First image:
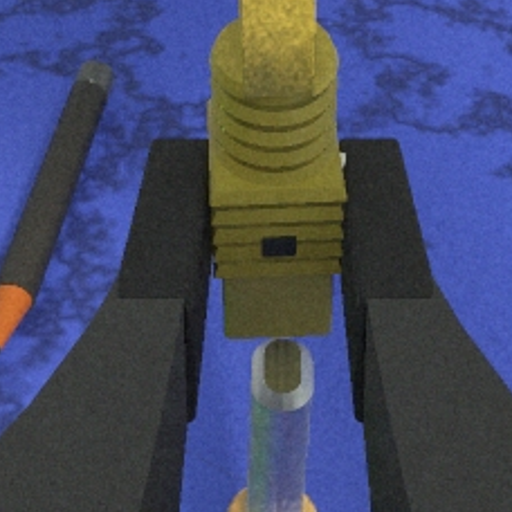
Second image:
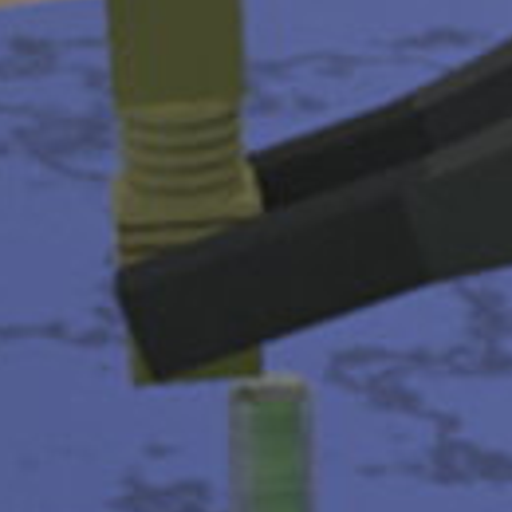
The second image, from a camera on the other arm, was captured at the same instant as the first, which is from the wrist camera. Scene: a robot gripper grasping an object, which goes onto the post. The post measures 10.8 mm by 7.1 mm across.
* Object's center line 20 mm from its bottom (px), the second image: (185, 208)
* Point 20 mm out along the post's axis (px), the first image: (290, 241)
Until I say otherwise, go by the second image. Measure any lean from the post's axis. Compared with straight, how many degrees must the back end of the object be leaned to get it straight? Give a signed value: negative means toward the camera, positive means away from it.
+2°
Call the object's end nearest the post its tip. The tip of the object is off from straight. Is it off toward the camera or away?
away
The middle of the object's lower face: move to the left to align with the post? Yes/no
No
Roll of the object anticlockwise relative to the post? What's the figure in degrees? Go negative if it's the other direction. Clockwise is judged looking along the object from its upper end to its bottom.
+4
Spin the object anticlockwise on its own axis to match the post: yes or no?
No
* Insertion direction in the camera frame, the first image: [-0.04, 0.75, 0.66]
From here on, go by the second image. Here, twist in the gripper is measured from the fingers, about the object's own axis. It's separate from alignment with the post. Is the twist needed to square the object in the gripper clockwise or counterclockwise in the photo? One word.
clockwise
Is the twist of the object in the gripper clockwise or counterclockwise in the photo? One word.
counterclockwise
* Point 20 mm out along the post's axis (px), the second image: (264, 225)
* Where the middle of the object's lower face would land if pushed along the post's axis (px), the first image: (273, 306)
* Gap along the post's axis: 3.2 mm
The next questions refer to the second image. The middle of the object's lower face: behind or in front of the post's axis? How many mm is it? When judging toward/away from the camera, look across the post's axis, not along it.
1.1 mm in front
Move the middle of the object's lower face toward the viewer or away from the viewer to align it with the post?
Away
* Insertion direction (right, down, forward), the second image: [0.02, 0.94, 0.34]
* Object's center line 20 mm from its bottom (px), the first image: (274, 158)
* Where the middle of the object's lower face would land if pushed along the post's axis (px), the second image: (196, 386)
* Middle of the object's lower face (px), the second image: (194, 361)
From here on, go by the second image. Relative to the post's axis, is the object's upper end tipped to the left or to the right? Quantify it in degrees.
1° left
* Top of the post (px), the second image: (269, 379)
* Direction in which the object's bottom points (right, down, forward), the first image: [0.00, 0.76, 0.65]
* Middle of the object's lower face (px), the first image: (274, 288)
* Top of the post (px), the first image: (282, 365)
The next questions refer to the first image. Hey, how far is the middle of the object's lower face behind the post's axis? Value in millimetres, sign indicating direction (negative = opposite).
+8.9
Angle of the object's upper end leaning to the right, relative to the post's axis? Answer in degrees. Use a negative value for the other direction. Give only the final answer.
-2
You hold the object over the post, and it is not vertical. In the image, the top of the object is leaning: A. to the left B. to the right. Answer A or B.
A
